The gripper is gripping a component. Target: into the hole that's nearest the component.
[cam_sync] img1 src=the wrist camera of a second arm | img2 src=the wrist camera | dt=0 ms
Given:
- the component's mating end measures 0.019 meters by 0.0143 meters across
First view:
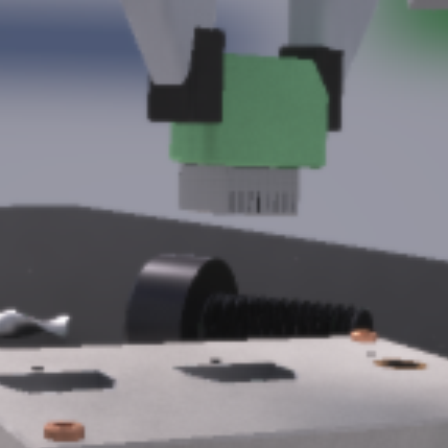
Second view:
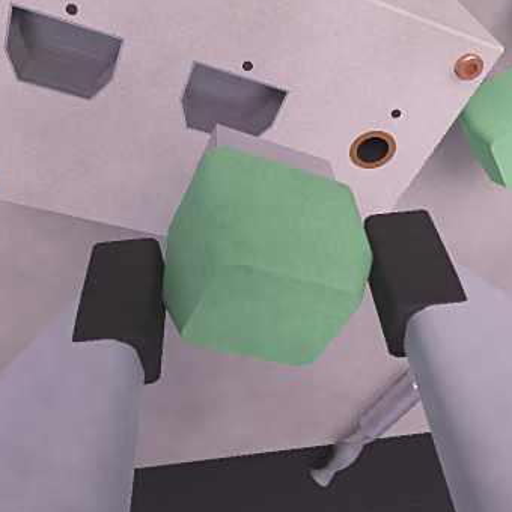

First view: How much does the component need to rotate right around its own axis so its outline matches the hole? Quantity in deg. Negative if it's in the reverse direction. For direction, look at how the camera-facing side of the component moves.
3
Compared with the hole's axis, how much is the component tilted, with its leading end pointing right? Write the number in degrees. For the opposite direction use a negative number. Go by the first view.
0
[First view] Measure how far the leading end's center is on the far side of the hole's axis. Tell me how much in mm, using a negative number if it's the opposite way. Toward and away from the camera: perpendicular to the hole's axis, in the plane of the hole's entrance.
5.3
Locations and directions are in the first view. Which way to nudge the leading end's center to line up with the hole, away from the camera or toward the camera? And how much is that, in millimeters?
5.3 mm toward
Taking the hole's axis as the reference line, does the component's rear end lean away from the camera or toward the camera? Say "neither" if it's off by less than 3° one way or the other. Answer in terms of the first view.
neither
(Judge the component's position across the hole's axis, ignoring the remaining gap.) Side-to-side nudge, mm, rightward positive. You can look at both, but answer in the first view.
0.7 mm
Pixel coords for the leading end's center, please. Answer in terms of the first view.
[244, 212]
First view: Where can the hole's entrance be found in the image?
[241, 372]
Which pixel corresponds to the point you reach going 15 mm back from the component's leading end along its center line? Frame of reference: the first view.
[248, 125]
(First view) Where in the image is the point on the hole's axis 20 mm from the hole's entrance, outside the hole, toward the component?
[246, 256]
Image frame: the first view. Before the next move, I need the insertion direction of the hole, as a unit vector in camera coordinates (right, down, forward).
[-0.04, 0.98, 0.17]
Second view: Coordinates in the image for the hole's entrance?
[229, 107]
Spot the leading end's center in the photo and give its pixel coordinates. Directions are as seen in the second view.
[255, 176]
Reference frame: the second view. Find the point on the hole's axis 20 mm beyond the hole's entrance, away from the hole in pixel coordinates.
[232, 169]
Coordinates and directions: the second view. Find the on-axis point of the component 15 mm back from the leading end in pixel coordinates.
[262, 246]
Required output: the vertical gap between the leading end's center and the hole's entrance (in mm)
27.0
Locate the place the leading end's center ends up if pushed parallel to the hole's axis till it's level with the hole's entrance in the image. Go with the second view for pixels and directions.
[247, 89]
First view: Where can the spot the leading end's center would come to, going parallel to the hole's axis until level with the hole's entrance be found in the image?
[237, 366]
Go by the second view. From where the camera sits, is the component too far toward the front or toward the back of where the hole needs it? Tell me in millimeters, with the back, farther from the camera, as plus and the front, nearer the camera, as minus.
-3.9 mm
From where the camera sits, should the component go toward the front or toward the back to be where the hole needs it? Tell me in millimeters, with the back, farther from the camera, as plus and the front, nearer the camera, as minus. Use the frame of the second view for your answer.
+3.9 mm
